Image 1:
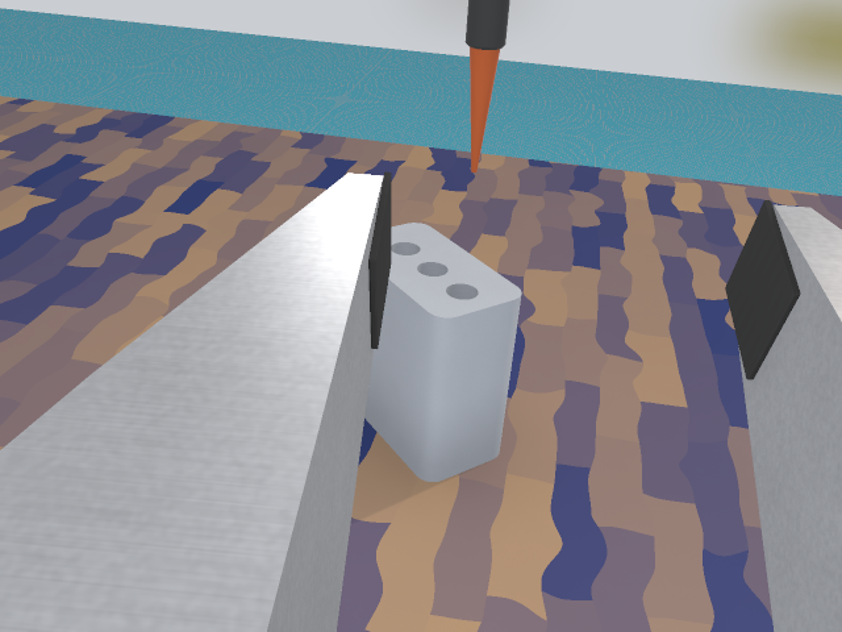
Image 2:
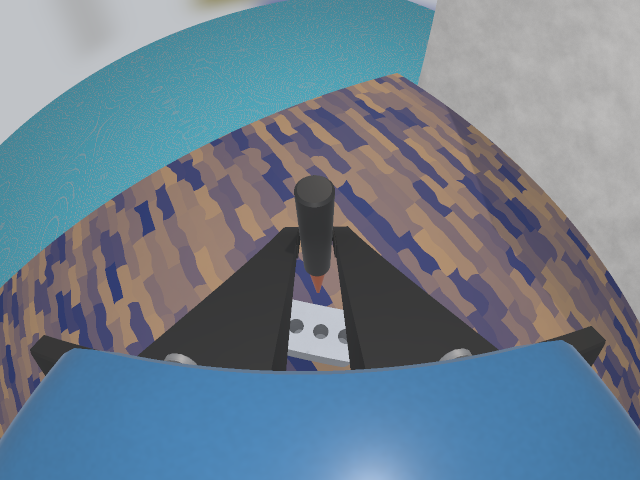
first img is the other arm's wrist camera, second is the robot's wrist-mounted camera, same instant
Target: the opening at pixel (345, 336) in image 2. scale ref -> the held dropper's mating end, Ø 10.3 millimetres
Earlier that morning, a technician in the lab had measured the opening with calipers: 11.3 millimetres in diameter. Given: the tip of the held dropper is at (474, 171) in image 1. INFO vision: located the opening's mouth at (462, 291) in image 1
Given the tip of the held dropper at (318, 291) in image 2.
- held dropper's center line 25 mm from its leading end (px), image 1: (480, 102)
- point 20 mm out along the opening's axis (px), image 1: (467, 239)
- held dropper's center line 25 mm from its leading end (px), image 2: (317, 277)
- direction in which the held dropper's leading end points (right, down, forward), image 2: [0.02, 0.48, 0.87]
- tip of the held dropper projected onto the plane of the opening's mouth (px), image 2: (318, 304)
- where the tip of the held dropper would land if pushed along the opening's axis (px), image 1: (466, 251)
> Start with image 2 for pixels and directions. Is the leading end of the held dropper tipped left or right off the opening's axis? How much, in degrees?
1° right
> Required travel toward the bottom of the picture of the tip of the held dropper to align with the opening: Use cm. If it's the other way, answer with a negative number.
+2.4
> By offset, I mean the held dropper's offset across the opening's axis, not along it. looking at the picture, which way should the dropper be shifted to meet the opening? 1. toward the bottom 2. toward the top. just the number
1
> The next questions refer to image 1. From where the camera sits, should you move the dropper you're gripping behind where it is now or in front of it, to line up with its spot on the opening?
In front
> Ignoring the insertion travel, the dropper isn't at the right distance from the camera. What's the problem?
It's too far from the camera.
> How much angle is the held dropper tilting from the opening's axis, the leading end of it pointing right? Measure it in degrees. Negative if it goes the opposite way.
0
